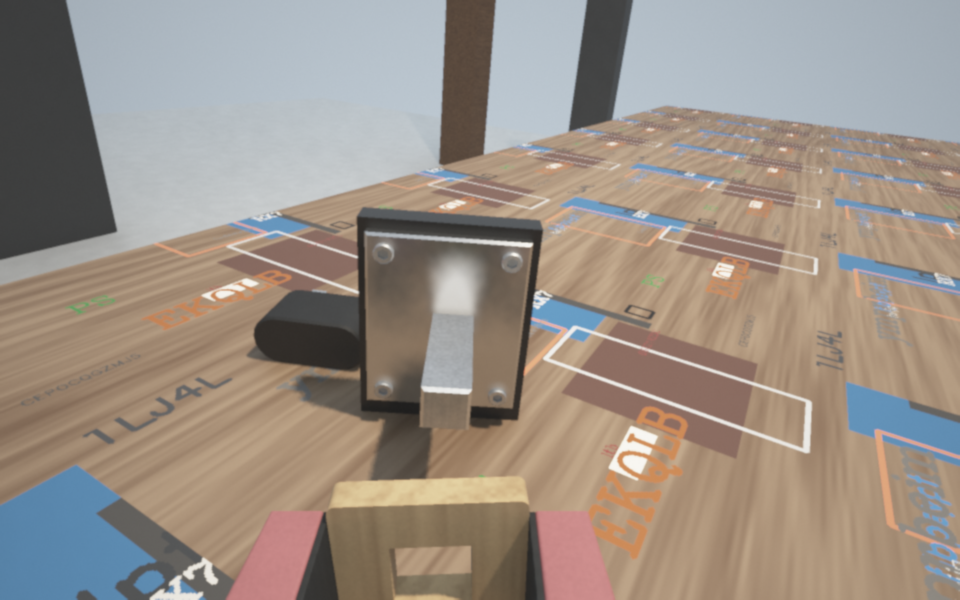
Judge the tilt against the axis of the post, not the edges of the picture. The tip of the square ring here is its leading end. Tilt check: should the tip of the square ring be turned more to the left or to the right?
right

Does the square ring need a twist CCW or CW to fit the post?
It needs a 4.4° twist CW.

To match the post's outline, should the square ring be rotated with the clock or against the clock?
with

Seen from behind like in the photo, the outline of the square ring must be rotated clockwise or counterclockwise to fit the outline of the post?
clockwise

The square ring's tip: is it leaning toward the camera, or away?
away

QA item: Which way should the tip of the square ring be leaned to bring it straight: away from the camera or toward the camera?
The tip should be leaned 1.7° toward the camera.

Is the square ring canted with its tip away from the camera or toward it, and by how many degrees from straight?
Tip away from the camera, 1.7°
